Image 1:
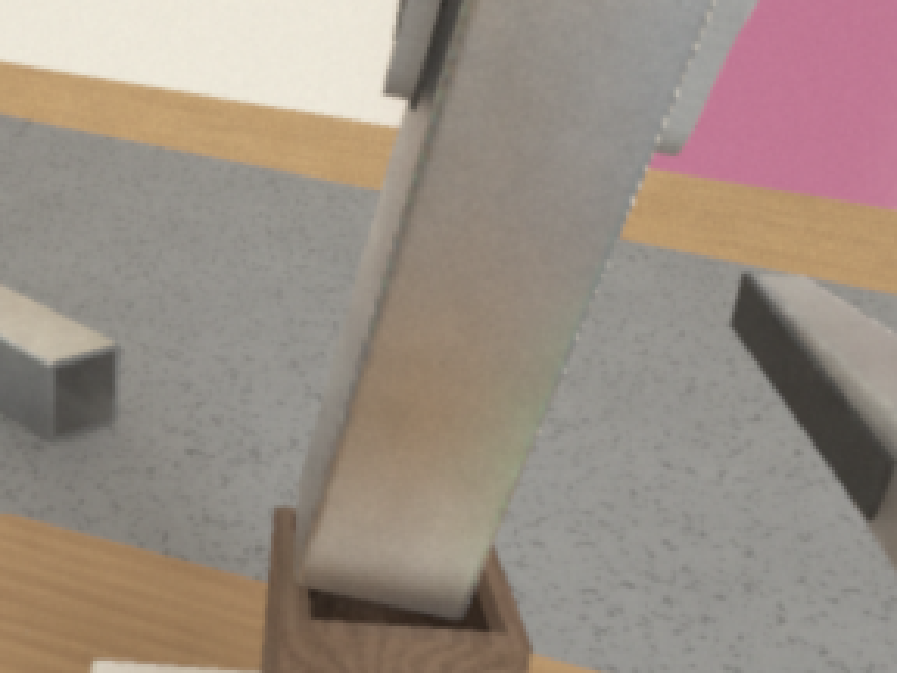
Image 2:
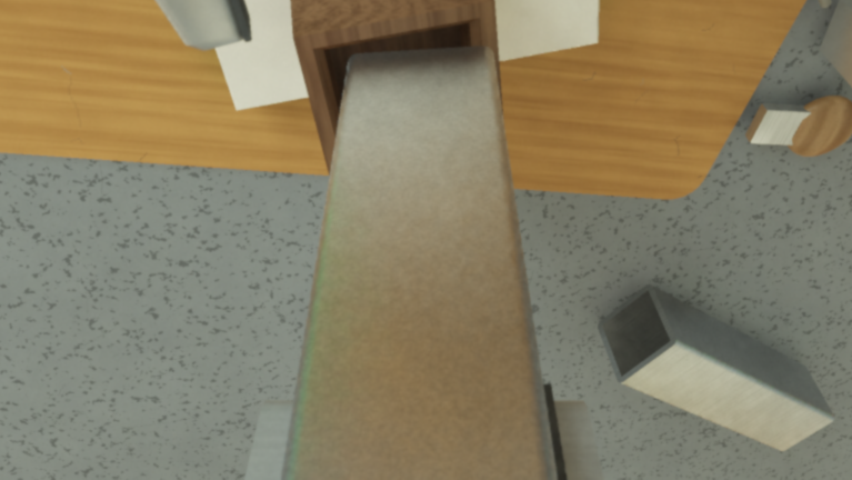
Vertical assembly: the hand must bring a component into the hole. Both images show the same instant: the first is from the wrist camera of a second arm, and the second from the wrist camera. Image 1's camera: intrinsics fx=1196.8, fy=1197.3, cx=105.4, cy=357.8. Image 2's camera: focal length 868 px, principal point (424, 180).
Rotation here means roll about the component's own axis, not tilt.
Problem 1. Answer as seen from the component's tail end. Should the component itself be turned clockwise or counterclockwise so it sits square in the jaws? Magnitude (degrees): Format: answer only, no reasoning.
Clockwise, 4 degrees
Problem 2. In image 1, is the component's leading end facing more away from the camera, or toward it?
Away
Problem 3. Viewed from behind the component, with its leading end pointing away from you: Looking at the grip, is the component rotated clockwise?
No
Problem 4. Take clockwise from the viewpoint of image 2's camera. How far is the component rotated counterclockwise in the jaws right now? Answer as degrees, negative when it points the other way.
4
